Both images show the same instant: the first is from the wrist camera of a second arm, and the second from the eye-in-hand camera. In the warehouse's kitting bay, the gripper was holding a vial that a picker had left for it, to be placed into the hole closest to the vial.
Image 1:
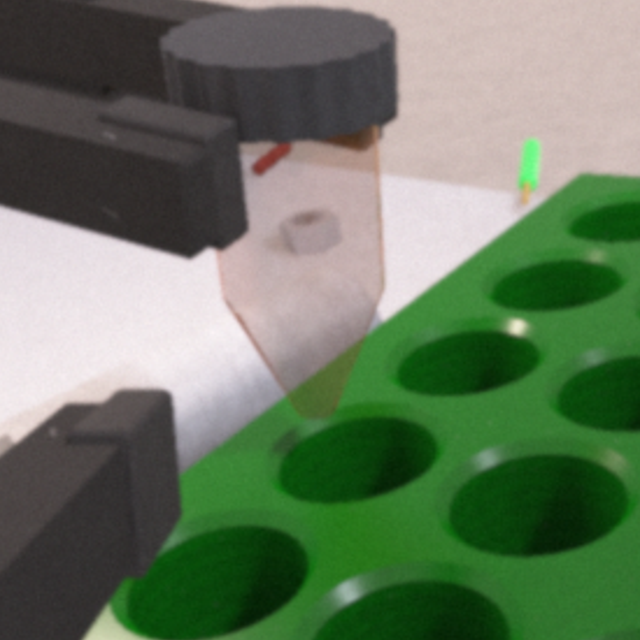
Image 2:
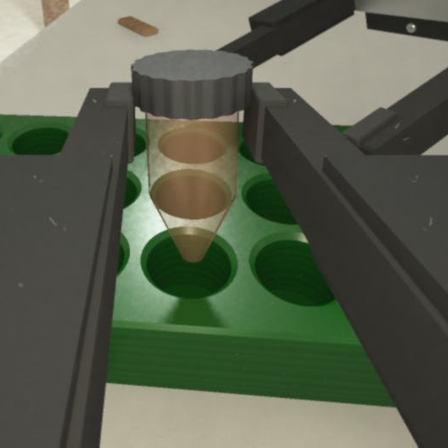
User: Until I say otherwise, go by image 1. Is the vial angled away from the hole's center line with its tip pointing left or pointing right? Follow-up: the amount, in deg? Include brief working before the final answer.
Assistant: Tip at (316, 409)
50 mm back along its center line: (287, 119)
If it were straight, that would be at (244, 118)
The difference has a component of 41.4 px right
At about 6.88 px/mm, that's 41.4 / 6.88 = 6.0 mm
Its top leans asin(6.0 / 50) = 7° that way, so its tip points left
So: left, 7°

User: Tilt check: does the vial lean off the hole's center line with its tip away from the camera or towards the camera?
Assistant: away

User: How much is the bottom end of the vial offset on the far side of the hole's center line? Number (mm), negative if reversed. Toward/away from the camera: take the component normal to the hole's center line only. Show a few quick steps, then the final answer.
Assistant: Image 1: tip at (316, 409), hole at (355, 449)
Image 2: tip at (192, 255), hole at (188, 259)
Let g be the gap along the axis, d the offset away from image 1's camera, and s the offset to the right in image 1
s ≈ -5.0 mm
In image 1 it looks 8.2 mm out along the axis: 0.86 g + 0.51 d + 0.01 s = 8.2
In image 2 it looks 1.2 mm out along the axis: 0.7 g - 0.5 d + 0.51 s = 1.2
Solving: g = 7.7 mm, d = 3.2 mm
So: 3.2
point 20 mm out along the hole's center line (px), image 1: (332, 347)
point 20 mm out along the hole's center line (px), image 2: (190, 212)
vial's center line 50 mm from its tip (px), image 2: (191, 105)
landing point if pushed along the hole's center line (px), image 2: (192, 273)
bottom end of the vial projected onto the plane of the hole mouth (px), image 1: (325, 446)
